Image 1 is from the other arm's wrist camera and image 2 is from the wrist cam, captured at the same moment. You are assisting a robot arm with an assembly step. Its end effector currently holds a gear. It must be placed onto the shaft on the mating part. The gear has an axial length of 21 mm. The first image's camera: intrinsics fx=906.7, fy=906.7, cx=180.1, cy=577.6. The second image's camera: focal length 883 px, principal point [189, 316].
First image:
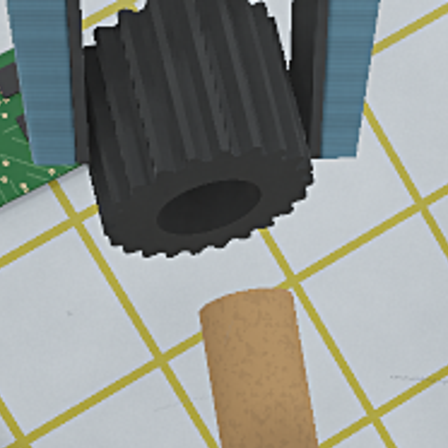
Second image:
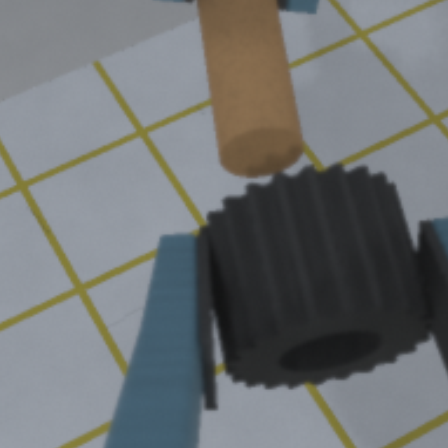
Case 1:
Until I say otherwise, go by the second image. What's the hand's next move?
Swing the gear's rear end 4° to the left and 3° toward the viewer, pivoting on its leading end. Move the gear 3.5 mm to the left and 1.2 mm away from the viewer. Then push it straight on.
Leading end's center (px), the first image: [208, 208]
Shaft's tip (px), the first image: [245, 305]
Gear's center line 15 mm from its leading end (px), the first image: [182, 103]
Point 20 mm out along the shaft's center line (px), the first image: [221, 162]
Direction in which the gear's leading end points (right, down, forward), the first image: [0.23, 0.97, -0.05]
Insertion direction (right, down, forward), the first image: [0.16, 0.99, -0.02]
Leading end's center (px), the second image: [297, 219]
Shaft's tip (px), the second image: [261, 153]
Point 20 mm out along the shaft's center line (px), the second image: [281, 270]
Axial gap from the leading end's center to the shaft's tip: 13.1 mm
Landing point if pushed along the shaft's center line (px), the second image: [283, 144]
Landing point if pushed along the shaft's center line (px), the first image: [224, 304]
